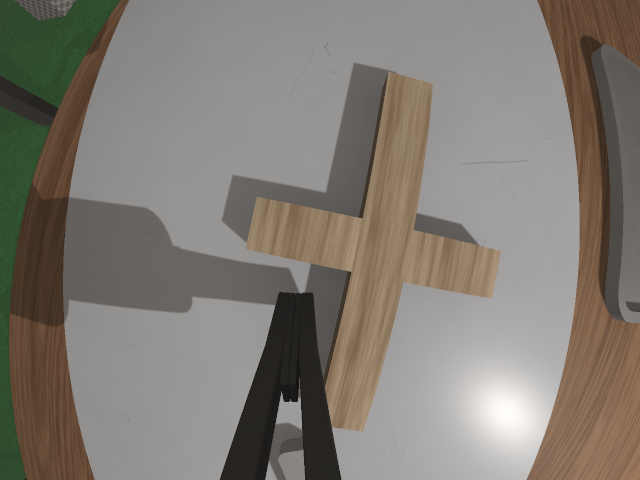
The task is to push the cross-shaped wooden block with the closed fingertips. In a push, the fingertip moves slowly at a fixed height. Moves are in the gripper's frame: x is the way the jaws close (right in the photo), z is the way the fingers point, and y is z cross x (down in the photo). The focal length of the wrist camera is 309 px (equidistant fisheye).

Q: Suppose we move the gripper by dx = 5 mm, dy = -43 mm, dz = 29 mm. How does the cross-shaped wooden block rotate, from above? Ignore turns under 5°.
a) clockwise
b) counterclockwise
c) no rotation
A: a

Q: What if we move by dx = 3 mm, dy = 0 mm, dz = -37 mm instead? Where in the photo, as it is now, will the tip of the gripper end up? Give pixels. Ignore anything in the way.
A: (299, 378)
